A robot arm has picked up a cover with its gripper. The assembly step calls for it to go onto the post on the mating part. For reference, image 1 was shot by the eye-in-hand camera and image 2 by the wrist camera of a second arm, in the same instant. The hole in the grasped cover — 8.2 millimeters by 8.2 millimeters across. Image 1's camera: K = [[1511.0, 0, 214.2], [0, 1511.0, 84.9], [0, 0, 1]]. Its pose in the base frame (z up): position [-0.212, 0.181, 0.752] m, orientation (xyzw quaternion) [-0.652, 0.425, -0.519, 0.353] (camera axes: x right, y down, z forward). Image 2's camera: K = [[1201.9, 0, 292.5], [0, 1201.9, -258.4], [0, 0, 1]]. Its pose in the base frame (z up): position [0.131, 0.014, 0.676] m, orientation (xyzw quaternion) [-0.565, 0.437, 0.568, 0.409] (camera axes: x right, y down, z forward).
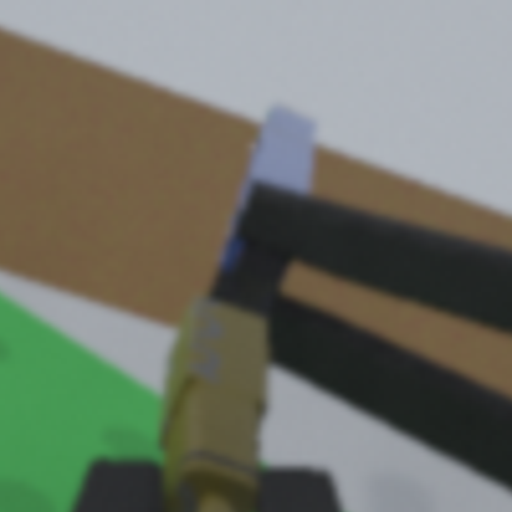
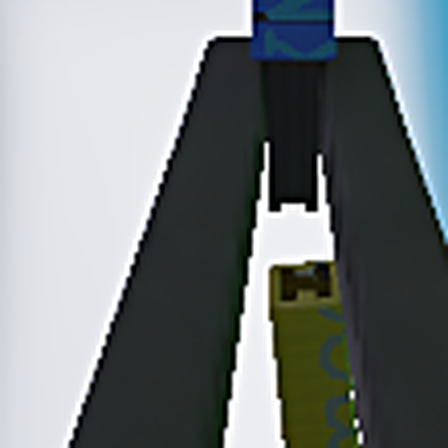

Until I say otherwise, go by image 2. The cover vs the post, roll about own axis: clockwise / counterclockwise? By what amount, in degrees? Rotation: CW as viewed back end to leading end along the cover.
1 degree clockwise

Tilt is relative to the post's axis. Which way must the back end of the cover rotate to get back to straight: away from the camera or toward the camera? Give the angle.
Away from the camera, 6°

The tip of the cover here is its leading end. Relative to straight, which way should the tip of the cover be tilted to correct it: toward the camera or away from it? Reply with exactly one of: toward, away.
toward

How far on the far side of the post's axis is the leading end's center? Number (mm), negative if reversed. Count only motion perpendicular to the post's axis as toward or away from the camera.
3.1

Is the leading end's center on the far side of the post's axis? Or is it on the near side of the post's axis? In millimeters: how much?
3.1 mm to the far side

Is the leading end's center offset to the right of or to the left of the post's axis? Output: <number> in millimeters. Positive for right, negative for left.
1.9
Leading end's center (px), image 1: (216, 340)
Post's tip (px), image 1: (249, 298)
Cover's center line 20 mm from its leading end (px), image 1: (213, 407)
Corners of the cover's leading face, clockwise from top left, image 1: (194, 292), (268, 320), (239, 387), (165, 360)
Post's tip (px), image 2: (292, 195)
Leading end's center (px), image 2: (305, 282)
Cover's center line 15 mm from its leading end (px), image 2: (313, 367)
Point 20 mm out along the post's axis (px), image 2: (292, 306)
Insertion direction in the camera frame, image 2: [0.00, -0.96, -0.28]
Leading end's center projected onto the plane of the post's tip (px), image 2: (305, 182)
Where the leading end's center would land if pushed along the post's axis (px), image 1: (227, 302)

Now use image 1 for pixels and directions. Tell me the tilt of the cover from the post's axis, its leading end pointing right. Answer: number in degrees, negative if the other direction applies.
-5
